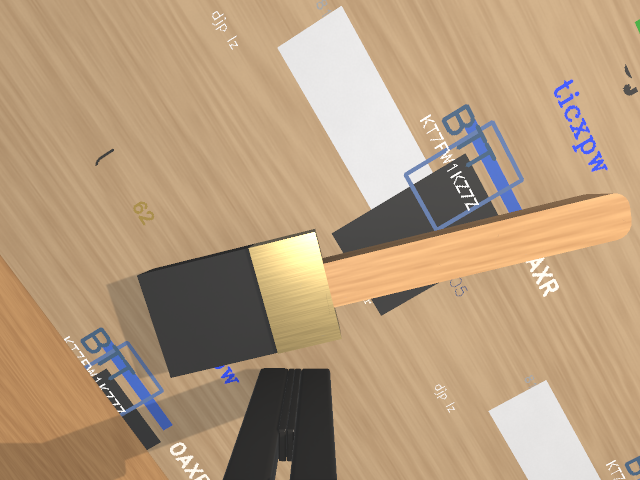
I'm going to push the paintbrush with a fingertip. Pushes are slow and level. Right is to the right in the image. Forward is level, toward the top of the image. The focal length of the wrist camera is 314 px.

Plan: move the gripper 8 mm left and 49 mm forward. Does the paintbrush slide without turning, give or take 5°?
No.

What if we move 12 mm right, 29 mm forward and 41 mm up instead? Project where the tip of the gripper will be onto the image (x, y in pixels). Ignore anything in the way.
(324, 368)

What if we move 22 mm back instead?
(295, 427)

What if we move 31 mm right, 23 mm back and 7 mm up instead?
(370, 442)
